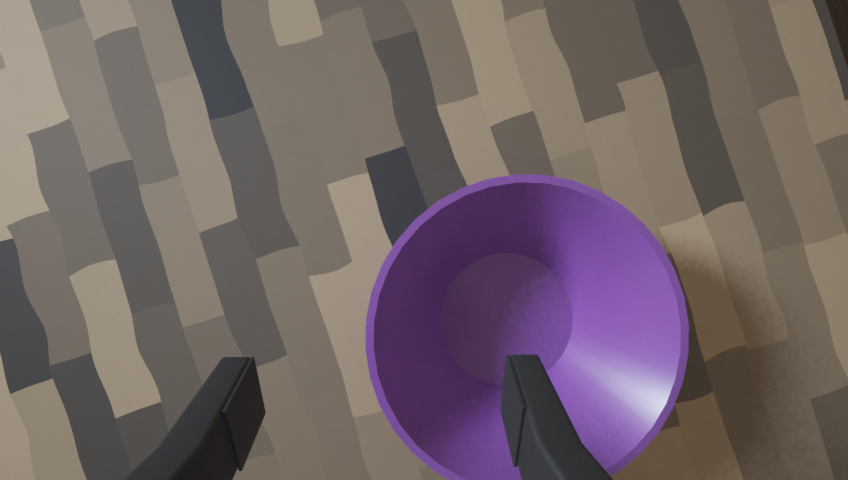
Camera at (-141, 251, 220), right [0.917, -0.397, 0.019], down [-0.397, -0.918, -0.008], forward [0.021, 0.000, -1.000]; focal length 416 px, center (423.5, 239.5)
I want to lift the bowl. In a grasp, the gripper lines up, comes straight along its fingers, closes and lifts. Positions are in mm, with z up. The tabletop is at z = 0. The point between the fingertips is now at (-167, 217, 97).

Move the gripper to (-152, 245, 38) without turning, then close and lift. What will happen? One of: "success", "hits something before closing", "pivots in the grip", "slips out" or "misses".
pivots in the grip

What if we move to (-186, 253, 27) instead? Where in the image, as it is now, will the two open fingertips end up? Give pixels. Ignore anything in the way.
(247, 278) and (402, 277)

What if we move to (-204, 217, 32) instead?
(237, 369) and (396, 368)
